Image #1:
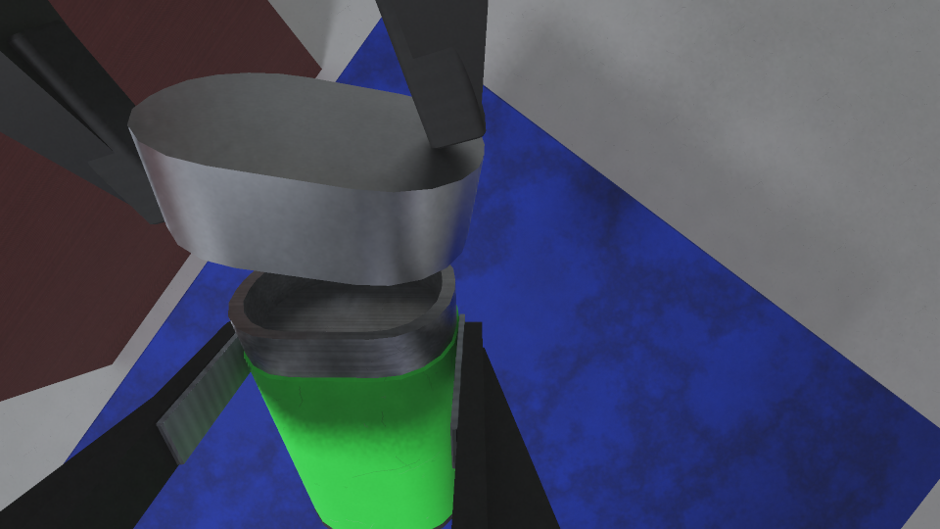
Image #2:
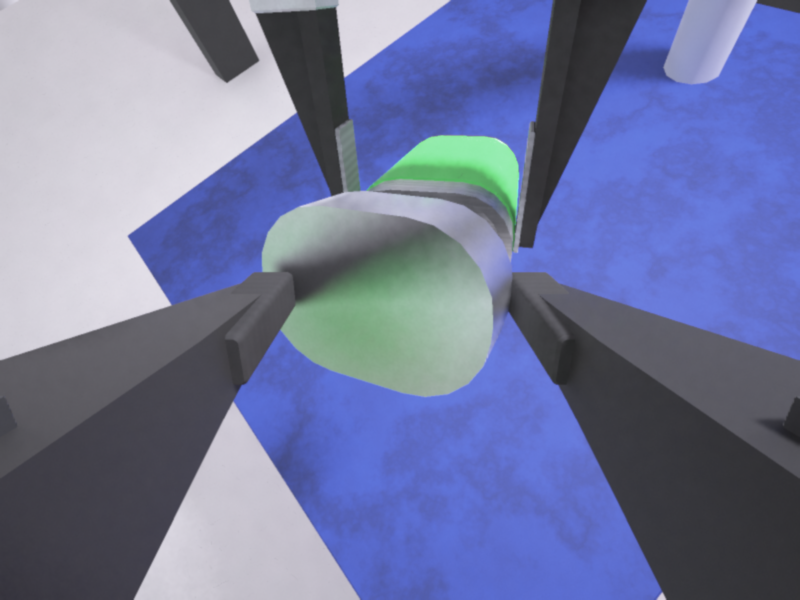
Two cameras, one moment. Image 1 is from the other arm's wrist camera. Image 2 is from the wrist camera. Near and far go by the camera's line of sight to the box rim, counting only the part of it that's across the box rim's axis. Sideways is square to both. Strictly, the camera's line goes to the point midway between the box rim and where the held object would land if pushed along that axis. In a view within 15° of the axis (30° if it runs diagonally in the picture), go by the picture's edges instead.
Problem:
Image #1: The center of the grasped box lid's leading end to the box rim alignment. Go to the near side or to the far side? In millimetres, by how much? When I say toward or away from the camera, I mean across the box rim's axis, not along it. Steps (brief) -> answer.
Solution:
Image #1: leading end at [331, 210], box rim at [346, 284]
Image #2: leading end at [400, 275], box rim at [422, 251]
Let g be the gap along the axis, d the offset away from image #1's camera, and s the offset to the right in image #1
s ≈ 0.4 mm
In image #1 it looks 14.8 mm out along the axis: 0.82 g + 0.57 d = 14.8
In image #2 it looks -2.1 mm across the axis (right is positive): 0.73 d - 0.68 s = -2.1
Solving: g = 19.8 mm, d = -2.5 mm
=> Far side, 2.5 mm
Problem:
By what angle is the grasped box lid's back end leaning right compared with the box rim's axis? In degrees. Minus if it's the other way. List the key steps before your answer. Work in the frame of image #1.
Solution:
Leading end at [331, 210]
10 mm back along its center line: [328, 164]
If it were straight, that would be at [320, 161]
The difference has a component of 7.4 px right
At about 5.79 px/mm, that's 7.4 / 5.79 = 1.3 mm
Its back end leans asin(1.3 / 10) = 7° that way, so its leading end points left
=> 7
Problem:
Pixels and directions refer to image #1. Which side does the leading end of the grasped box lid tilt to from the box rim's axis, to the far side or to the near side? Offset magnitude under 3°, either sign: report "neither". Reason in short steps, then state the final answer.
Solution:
If it were straight, the grasped box lid would be seen about 65° from end-on
It's seen about 56° from end-on
Its back end leans 65 - 56 = 9° to the near side, so its leading end points to the far side
=> Far side
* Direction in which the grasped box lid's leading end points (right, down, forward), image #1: [-0.16, 0.75, 0.64]
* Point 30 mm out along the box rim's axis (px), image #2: [394, 305]
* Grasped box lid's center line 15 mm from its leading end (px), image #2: [370, 299]
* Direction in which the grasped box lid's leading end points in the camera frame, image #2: [0.43, -0.39, 0.82]
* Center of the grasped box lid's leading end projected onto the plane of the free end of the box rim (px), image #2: [418, 244]
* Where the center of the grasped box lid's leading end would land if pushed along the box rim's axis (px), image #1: [350, 290]
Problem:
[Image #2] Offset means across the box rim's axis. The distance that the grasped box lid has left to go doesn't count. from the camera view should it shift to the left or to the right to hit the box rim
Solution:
to the right
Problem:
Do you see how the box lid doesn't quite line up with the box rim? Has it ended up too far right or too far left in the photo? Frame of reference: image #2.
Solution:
It's ended up too far left.
